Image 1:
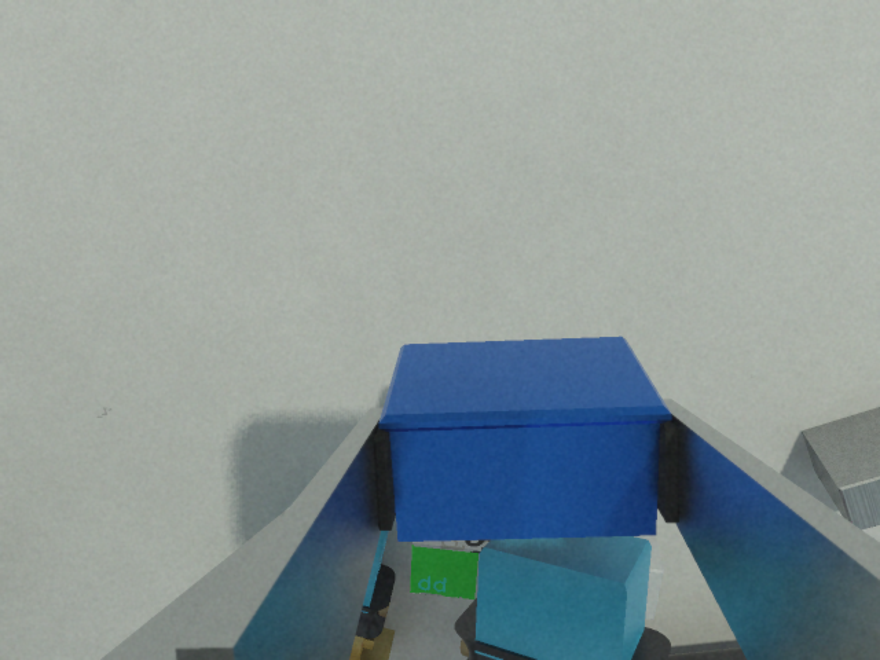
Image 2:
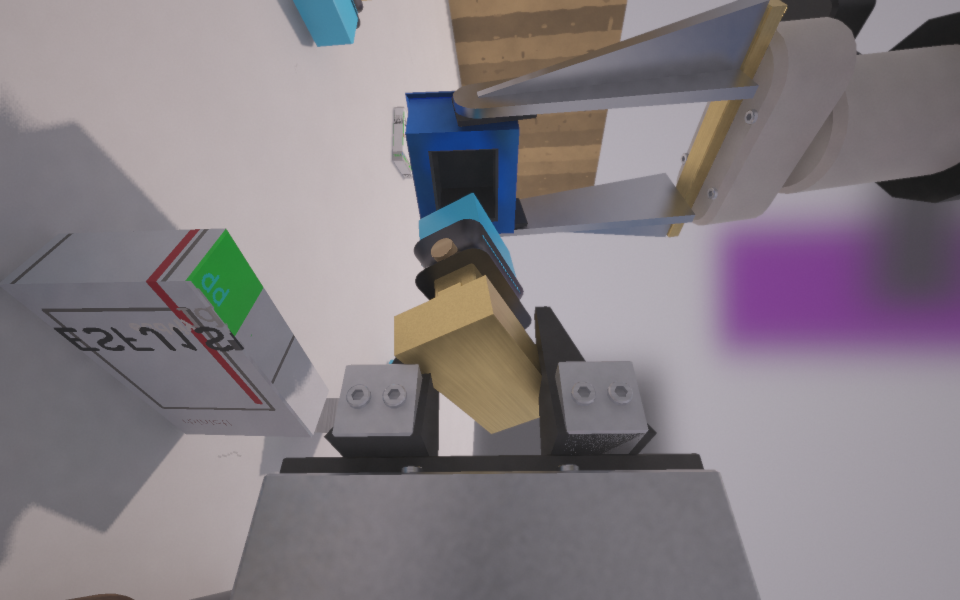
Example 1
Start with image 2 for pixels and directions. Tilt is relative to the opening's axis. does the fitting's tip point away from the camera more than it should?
yes

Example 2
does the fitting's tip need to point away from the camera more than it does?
no

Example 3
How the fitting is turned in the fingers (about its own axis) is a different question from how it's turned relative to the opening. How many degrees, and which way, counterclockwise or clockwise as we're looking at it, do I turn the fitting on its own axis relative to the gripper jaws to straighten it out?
25 degrees clockwise

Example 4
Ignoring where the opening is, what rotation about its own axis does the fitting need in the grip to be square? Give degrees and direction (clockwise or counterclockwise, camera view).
25° clockwise

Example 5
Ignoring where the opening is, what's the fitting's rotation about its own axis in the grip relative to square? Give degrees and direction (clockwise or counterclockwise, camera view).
25° counterclockwise

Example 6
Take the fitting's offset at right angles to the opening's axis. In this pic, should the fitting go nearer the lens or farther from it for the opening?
Nearer

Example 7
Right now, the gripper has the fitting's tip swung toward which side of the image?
Left

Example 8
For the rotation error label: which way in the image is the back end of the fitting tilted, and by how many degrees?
Right, 6°

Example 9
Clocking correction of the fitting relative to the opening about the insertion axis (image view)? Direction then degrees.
CW 25 deg

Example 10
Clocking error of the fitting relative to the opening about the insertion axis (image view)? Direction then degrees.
CCW 25 deg
